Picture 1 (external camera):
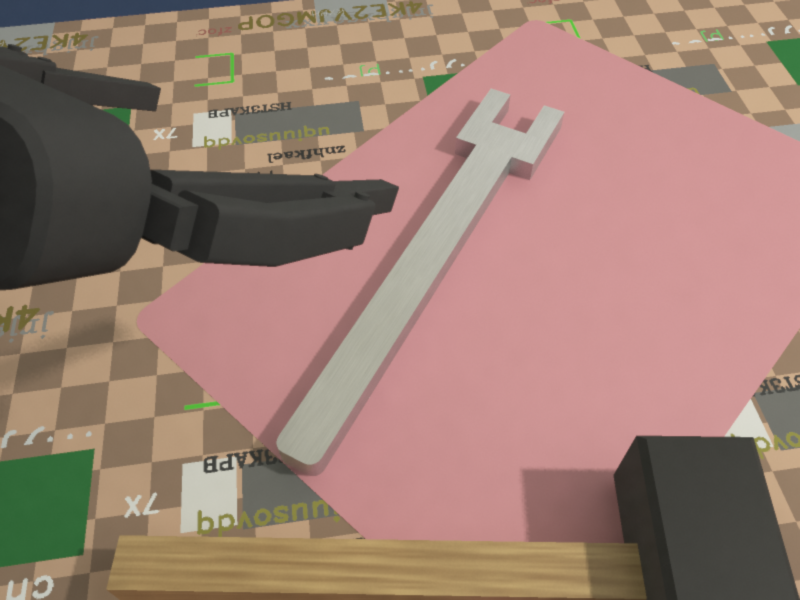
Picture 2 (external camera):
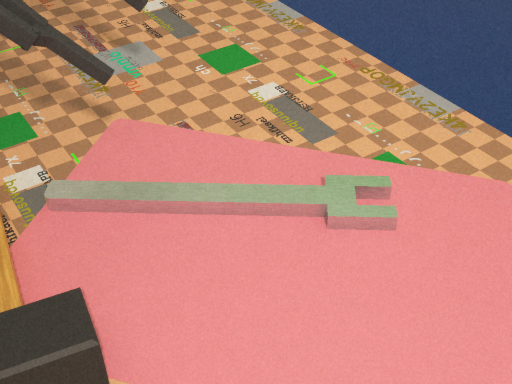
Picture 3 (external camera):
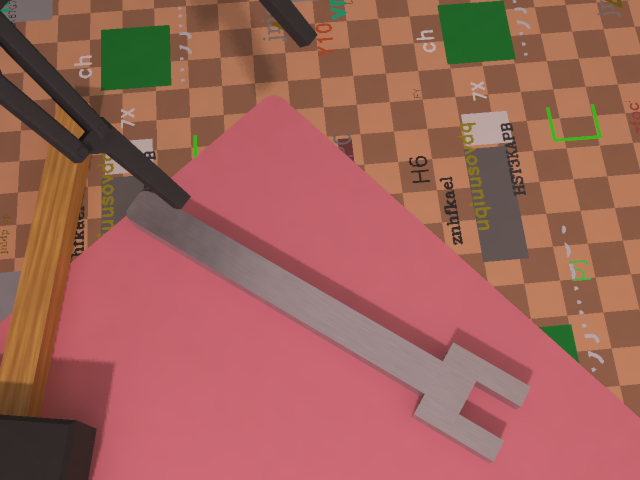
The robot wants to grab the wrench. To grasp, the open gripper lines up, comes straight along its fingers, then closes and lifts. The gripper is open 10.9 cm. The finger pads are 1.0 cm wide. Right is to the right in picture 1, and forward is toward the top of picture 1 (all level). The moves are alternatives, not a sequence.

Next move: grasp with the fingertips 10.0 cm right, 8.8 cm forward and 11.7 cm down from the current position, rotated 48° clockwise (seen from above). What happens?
It slips out of the fingers as they lift.

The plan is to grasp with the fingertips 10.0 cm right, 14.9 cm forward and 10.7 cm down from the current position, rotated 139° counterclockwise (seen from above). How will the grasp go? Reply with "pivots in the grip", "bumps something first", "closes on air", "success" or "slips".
closes on air

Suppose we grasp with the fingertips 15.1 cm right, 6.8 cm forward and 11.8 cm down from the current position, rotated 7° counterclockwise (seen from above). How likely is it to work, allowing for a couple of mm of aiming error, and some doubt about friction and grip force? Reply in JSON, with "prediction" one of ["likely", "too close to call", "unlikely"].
{"prediction": "unlikely"}

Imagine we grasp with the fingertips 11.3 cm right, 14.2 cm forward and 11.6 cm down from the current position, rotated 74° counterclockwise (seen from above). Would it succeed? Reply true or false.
false

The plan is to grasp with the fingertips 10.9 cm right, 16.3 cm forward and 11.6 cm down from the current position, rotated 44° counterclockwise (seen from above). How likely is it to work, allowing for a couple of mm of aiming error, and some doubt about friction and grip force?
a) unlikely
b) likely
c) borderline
a

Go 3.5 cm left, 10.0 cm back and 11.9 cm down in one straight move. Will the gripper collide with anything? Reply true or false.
true

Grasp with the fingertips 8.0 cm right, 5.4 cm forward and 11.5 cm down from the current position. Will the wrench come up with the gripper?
Yes

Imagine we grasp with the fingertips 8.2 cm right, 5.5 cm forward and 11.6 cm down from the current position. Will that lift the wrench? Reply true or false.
true

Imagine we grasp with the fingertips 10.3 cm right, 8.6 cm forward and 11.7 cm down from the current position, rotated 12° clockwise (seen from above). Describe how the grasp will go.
It swings in the fingers, since they grip too far from its center of mass.

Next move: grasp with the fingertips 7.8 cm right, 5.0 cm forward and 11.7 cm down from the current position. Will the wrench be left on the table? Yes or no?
No
